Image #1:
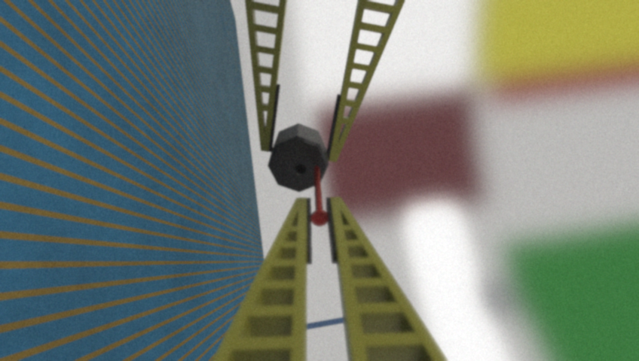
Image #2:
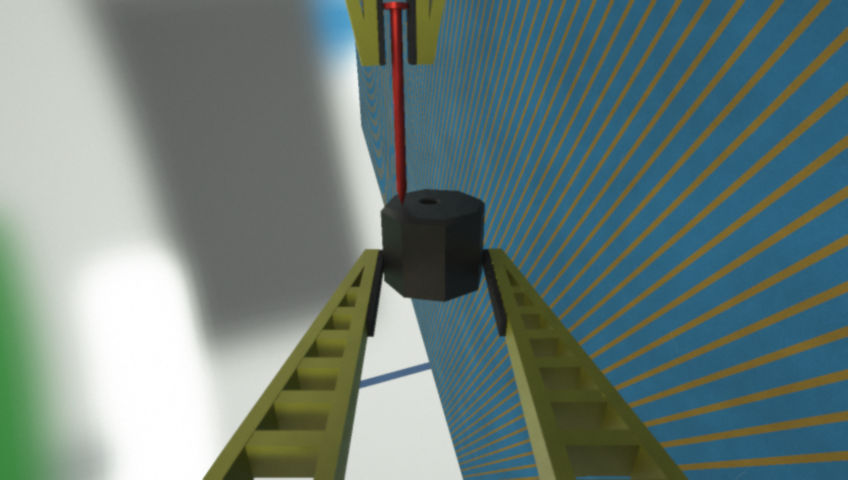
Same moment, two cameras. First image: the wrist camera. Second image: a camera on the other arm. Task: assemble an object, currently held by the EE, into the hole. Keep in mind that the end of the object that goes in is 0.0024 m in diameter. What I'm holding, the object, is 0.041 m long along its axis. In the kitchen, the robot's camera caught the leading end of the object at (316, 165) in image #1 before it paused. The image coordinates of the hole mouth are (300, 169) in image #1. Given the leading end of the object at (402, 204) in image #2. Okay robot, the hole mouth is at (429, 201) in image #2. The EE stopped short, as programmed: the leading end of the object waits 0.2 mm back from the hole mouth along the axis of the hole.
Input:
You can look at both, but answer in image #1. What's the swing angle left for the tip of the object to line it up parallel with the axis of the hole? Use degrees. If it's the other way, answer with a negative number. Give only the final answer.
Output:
0
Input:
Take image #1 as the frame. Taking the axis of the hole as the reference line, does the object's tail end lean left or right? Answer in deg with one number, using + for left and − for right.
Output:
0
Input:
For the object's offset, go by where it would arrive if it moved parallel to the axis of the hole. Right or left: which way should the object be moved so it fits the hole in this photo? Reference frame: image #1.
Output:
left
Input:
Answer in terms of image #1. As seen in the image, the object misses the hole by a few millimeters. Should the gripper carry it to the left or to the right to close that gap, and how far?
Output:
To the left, 6.6 mm
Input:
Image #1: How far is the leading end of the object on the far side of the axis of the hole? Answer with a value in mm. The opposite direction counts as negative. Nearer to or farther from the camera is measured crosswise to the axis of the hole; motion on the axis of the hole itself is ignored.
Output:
-1.8
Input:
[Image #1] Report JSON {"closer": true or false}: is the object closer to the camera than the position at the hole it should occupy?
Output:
{"closer": true}
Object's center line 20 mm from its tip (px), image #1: (317, 187)
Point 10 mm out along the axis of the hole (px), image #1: (299, 179)
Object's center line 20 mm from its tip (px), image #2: (399, 115)
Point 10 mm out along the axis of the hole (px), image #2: (428, 158)
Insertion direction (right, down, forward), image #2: [0.01, 0.92, 0.39]
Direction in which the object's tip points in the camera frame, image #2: [0.01, 0.92, 0.39]
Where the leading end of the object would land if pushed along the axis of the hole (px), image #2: (402, 205)
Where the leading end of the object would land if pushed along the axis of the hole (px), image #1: (316, 165)
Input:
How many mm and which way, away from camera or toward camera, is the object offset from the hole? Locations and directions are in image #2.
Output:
2.7 mm toward the camera.
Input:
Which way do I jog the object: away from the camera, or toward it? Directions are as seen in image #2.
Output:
away
